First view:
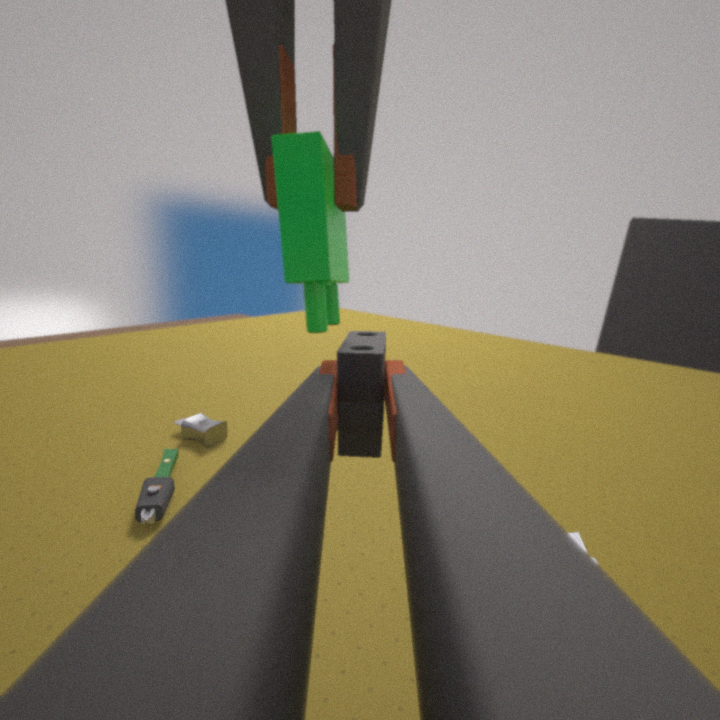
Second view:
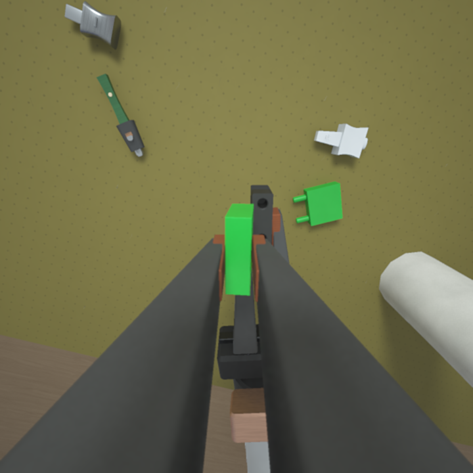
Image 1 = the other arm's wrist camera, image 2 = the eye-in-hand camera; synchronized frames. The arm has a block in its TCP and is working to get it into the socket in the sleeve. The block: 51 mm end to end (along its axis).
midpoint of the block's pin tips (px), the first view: (325, 328)
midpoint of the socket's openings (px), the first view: (364, 340)
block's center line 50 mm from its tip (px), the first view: (313, 159)
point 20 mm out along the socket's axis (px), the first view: (365, 278)
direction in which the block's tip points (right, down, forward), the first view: [0.05, 0.98, 0.20]
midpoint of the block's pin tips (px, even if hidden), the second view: (243, 230)
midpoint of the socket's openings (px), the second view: (262, 221)
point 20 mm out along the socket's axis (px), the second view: (264, 231)
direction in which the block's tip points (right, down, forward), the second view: [0.08, -0.32, 0.95]
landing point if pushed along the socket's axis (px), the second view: (243, 227)
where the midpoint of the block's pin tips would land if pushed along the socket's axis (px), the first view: (325, 342)
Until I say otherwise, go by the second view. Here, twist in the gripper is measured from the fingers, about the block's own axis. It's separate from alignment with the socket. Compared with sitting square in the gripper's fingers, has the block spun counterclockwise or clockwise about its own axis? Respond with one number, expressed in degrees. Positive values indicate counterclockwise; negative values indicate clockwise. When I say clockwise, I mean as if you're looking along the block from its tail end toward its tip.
0
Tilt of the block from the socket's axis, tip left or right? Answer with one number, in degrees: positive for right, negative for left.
3
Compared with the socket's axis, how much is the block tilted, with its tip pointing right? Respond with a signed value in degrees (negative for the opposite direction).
3
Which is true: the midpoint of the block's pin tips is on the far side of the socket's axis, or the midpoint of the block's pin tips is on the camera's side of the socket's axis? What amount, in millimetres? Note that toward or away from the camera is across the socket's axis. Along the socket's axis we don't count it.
far side, 2.3 mm
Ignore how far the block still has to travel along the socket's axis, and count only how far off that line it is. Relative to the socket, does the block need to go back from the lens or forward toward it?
Forward toward the lens, 2.3 mm.
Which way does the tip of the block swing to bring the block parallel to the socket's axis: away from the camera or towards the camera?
towards
